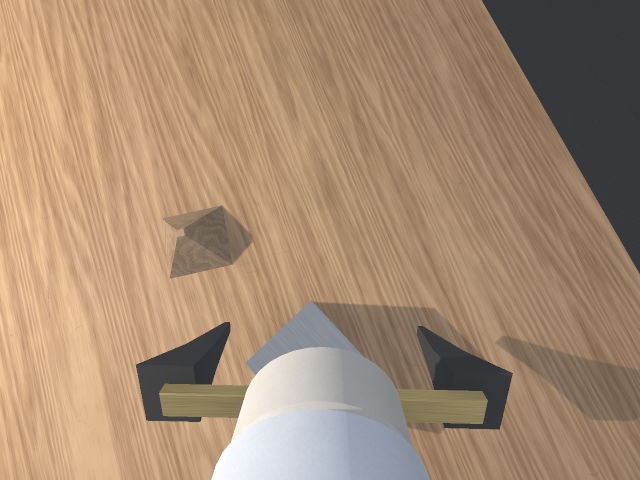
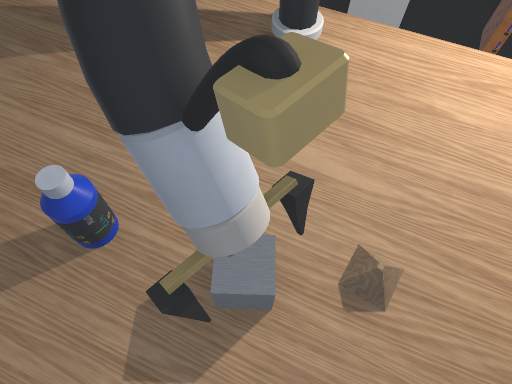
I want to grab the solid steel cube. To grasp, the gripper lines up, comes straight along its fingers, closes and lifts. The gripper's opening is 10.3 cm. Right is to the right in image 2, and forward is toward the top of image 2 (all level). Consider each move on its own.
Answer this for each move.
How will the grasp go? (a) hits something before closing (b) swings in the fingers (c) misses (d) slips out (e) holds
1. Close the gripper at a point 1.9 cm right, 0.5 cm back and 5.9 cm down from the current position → d
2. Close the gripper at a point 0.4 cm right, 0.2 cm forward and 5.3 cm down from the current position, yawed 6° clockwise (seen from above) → d
